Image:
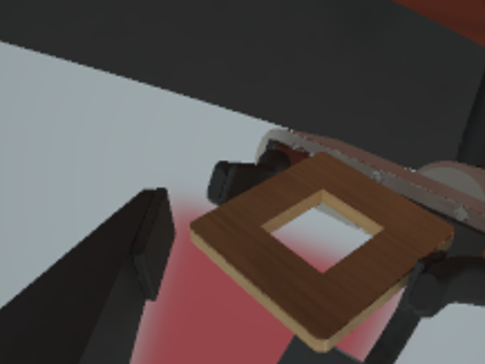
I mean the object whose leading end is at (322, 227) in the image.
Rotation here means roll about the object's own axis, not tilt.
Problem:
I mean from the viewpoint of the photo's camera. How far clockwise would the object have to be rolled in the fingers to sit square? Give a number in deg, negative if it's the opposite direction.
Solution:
-9
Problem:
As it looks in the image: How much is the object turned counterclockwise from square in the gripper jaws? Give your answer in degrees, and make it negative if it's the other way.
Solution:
-9
